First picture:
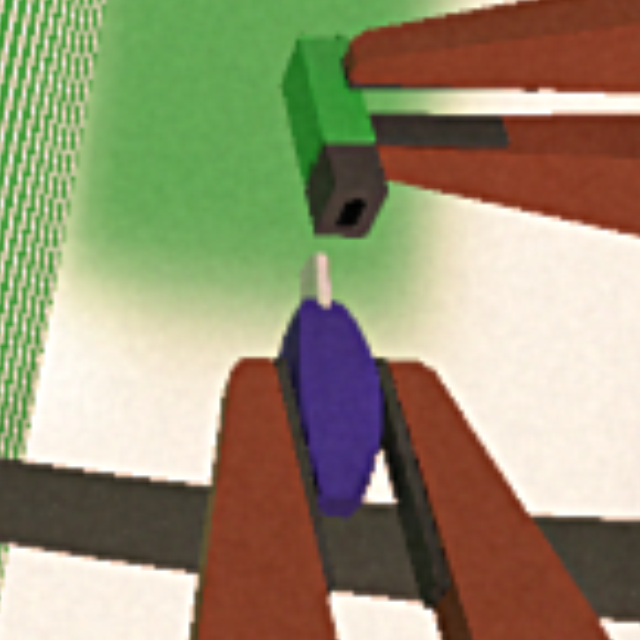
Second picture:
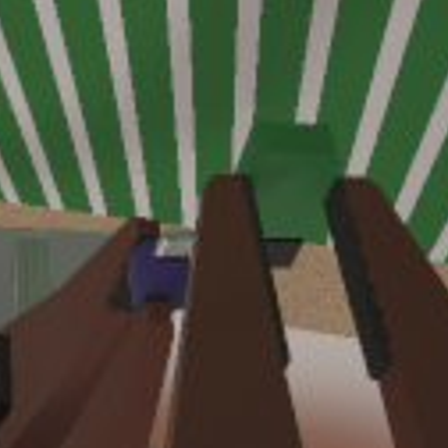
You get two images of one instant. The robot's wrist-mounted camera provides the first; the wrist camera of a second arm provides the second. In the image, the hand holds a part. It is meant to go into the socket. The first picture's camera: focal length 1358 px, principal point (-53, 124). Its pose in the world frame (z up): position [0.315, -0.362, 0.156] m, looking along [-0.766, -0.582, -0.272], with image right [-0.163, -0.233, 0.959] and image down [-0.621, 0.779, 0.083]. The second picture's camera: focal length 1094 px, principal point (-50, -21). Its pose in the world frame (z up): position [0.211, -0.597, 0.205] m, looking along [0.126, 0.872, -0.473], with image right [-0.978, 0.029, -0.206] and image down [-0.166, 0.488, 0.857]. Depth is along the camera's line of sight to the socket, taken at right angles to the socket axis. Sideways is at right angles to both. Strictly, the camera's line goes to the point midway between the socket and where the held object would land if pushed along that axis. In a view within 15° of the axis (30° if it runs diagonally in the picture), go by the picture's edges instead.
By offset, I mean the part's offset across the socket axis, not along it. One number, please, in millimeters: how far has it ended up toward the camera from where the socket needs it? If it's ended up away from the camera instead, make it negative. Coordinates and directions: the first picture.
+9 mm
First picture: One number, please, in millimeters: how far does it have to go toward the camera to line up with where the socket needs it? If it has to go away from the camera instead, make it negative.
-9 mm
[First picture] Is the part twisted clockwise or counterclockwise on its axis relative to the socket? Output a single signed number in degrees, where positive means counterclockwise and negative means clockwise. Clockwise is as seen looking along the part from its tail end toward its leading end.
-6
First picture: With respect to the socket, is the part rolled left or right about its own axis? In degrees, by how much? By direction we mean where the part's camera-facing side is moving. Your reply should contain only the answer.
right, 6°
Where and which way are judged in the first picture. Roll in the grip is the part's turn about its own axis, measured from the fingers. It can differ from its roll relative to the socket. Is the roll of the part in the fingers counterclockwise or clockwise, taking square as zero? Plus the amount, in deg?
clockwise, 6°
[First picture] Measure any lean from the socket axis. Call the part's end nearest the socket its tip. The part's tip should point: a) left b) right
a
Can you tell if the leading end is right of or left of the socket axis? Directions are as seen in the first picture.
left
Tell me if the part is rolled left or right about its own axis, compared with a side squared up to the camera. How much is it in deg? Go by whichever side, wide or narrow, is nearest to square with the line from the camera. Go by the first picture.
Can't tell exactly from this view: probably between 15° right and 57° right. A closer look or another angle would help.
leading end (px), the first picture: (313, 265)
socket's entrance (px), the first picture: (351, 213)
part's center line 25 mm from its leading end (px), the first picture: (333, 493)
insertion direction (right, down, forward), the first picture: [-0.01, -0.78, 0.63]
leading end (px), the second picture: (178, 234)
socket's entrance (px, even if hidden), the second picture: (252, 245)
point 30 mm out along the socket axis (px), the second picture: (207, 347)
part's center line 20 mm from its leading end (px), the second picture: (155, 287)
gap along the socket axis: 11 mm
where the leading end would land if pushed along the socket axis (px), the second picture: (193, 191)
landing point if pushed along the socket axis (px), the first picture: (293, 177)
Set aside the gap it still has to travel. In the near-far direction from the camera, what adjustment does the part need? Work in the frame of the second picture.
Move it nearer the camera.
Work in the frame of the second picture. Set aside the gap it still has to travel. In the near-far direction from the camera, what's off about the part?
It's too far from the camera.
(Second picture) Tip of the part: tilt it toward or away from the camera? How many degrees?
Away, 6°
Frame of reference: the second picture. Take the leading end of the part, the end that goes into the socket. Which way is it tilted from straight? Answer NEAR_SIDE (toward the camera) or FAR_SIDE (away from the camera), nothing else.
NEAR_SIDE
